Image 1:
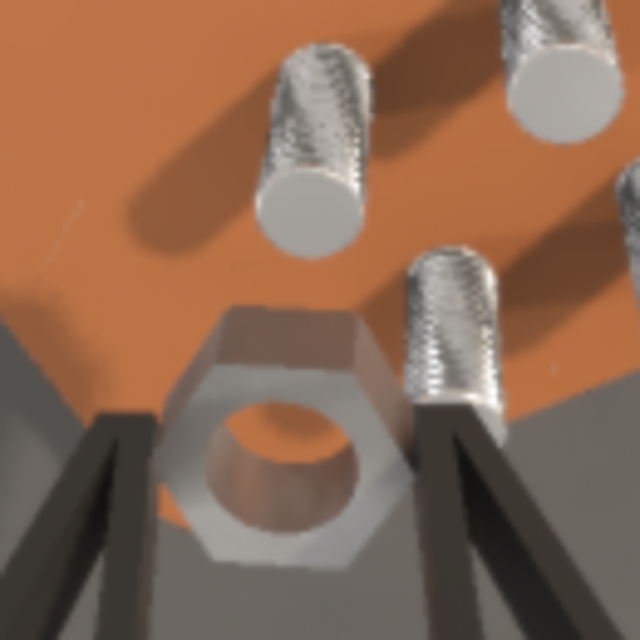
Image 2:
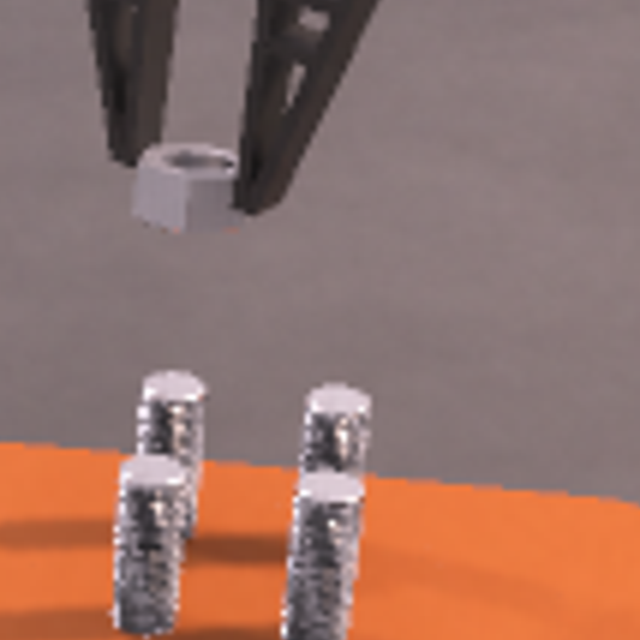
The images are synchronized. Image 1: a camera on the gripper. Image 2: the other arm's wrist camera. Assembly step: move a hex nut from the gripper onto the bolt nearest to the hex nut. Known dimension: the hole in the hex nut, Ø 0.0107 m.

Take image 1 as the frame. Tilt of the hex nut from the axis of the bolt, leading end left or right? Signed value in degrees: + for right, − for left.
1
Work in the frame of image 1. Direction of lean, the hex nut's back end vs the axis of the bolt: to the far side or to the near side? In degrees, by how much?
Near side, 6°
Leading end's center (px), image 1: [291, 402]
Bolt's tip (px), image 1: [309, 214]
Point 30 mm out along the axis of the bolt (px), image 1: [281, 432]
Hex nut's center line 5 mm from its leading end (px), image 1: [285, 440]
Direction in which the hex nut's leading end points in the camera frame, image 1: [0.07, -0.36, 0.93]
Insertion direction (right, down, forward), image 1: [0.06, -0.46, 0.89]
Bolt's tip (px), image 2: [174, 385]
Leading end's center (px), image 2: [190, 217]
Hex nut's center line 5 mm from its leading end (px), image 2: [193, 184]
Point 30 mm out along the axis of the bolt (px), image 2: [185, 201]
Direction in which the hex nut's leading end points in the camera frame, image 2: [-0.06, 0.89, 0.45]
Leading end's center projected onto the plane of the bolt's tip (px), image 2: [179, 384]
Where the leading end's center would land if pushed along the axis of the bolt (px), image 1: [315, 208]
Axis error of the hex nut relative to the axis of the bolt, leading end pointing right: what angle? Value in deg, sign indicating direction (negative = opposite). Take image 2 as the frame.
-3
